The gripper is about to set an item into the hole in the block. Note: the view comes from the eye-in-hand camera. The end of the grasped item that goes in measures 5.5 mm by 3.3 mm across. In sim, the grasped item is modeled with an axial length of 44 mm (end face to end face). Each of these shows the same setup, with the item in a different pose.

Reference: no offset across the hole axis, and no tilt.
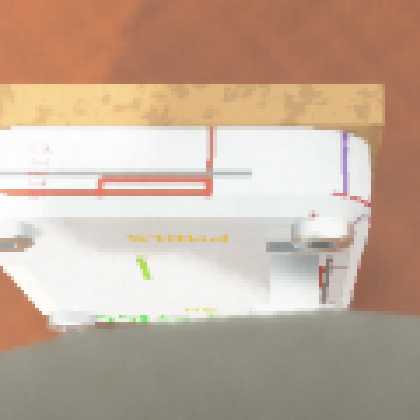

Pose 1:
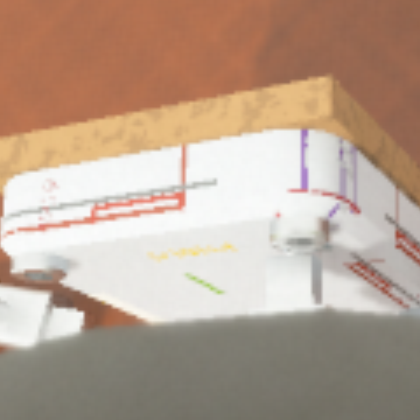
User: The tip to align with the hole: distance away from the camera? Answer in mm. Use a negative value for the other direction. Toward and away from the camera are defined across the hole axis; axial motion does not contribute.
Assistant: 2.2
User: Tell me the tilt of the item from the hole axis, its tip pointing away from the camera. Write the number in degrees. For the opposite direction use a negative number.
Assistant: -1.2
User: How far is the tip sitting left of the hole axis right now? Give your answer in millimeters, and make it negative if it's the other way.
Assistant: 1.1
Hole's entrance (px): (303, 247)
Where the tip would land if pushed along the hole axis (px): (294, 241)
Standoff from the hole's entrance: 2.0 mm

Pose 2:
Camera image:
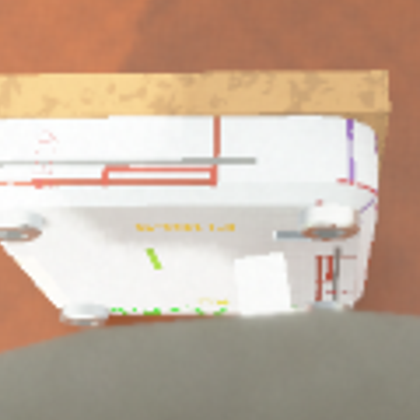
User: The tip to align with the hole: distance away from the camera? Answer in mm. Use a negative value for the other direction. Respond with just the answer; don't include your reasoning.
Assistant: 3.2
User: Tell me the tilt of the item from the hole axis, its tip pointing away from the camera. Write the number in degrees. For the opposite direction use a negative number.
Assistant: -7.1
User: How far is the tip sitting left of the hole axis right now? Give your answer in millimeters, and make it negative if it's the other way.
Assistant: 4.9
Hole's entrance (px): (301, 235)
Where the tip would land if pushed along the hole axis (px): (258, 227)
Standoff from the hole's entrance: 3.6 mm

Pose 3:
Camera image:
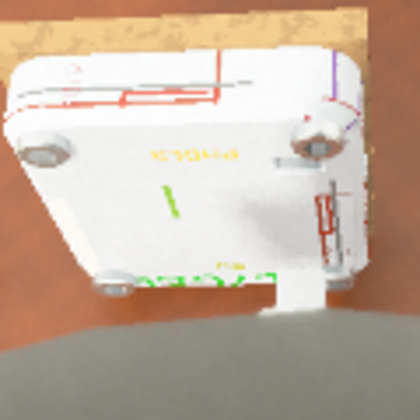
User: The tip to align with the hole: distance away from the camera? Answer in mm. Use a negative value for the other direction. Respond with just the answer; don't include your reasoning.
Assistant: 2.7
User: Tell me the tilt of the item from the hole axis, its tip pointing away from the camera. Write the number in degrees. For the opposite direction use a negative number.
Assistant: 4.7
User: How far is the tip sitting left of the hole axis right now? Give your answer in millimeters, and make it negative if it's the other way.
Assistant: -0.5
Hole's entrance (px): (297, 165)
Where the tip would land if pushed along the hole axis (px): (302, 154)
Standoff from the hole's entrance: 16.5 mm

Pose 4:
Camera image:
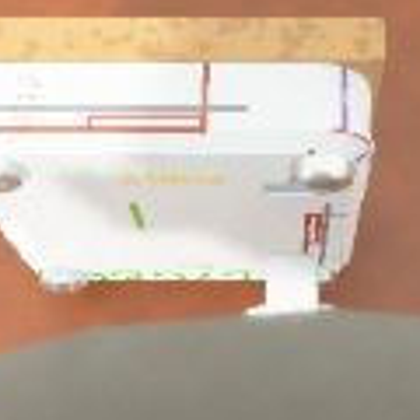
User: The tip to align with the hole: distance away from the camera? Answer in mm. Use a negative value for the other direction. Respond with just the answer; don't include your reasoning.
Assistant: -6.1
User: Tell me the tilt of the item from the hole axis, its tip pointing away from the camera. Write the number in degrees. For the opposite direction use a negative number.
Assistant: -1.2
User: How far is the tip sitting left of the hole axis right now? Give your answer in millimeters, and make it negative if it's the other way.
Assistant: 0.1
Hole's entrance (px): (291, 190)
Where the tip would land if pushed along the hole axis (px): (290, 207)
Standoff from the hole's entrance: 6.0 mm

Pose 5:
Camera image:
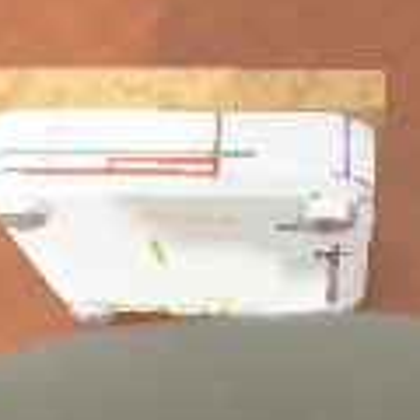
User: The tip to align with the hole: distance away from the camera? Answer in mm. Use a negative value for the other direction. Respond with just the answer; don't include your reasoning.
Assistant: 0.4
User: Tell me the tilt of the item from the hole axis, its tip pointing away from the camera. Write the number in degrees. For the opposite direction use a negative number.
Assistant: 2.9
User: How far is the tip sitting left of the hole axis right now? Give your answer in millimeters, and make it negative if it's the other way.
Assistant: -1.1
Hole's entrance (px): (300, 230)
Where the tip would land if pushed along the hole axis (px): (310, 229)
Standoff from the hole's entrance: 4.1 mm
